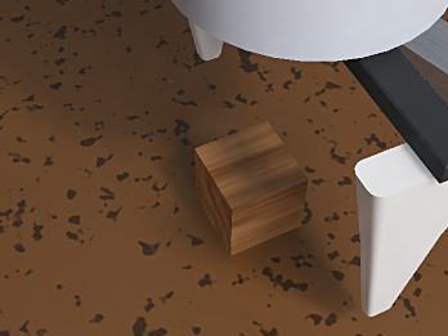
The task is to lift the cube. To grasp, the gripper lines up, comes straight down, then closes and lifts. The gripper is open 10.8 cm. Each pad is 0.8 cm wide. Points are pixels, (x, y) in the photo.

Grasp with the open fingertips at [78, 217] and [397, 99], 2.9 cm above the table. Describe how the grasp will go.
The fingers miss it, and close on air.
